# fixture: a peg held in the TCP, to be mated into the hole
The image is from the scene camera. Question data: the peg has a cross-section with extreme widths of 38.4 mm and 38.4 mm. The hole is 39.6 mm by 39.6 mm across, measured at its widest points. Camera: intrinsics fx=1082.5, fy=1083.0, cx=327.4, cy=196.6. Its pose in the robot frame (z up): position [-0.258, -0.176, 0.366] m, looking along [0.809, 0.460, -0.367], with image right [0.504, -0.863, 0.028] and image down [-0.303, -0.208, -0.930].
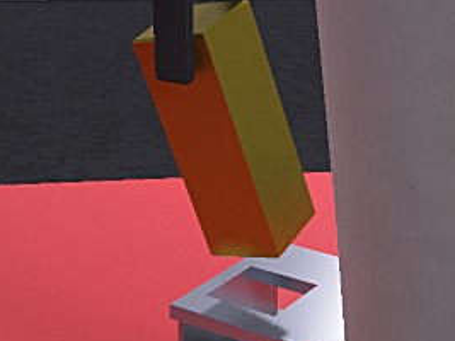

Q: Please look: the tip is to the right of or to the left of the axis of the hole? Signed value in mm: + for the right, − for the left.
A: +1
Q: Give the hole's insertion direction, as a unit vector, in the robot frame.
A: [0.00, 0.00, -1.00]
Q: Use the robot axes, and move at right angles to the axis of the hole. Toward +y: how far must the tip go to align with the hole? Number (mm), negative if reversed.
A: -2
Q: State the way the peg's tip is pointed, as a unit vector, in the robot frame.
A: [0.24, -0.19, -0.95]
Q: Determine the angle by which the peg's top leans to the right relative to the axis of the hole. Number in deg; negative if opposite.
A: -17
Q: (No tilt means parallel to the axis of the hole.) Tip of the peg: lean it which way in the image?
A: Left
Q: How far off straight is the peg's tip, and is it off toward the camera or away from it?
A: 6°, away from the camera
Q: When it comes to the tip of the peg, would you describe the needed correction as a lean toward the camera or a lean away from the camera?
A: Toward
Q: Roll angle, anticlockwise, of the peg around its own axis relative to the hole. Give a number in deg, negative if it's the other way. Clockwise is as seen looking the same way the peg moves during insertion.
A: +3
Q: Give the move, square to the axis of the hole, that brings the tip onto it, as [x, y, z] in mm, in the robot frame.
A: [-4.1, -1.5, 0.0]
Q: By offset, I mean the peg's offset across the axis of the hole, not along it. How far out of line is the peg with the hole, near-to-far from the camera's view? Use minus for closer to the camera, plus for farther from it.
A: +4 mm
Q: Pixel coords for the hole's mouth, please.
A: (262, 290)
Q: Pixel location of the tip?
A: (264, 236)
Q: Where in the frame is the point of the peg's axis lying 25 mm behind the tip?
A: (249, 191)
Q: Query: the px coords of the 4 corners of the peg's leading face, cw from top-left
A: (251, 215), (313, 216), (279, 258), (215, 256)
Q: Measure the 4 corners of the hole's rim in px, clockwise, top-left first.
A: (205, 295), (251, 266), (318, 285), (274, 316)
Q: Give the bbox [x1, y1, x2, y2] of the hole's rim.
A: [205, 266, 318, 316]
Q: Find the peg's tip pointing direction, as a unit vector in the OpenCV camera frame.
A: [0.26, 0.85, 0.45]
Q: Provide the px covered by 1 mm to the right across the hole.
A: 2.1
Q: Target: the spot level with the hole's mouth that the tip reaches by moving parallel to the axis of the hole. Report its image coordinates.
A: (264, 286)
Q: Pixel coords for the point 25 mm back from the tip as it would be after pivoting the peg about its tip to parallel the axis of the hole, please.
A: (265, 187)
